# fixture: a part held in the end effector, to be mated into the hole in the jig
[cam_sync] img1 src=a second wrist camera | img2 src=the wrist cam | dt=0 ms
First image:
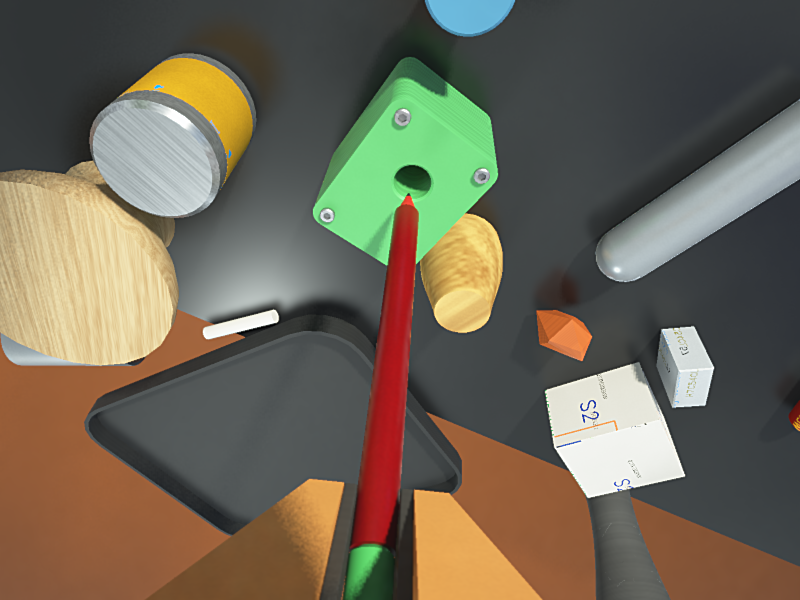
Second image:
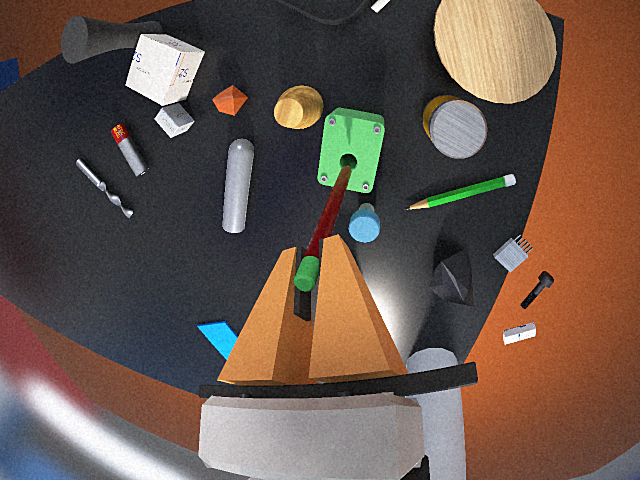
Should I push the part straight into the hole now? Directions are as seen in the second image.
Yes. It's lined up and straight, so slide it straight in.
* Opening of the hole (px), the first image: (412, 183)
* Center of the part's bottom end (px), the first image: (408, 193)
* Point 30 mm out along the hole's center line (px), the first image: (407, 231)
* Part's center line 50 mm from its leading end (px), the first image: (399, 287)
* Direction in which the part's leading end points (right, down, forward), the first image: [0.06, -0.64, 0.77]
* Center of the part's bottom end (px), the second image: (348, 165)
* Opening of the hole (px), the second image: (348, 161)
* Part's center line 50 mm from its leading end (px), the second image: (338, 191)
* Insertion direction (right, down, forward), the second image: [0.20, -0.53, 0.82]
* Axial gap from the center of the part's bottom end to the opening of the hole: 8.4 mm
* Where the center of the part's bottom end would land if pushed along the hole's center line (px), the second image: (349, 162)
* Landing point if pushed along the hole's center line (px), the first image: (410, 181)
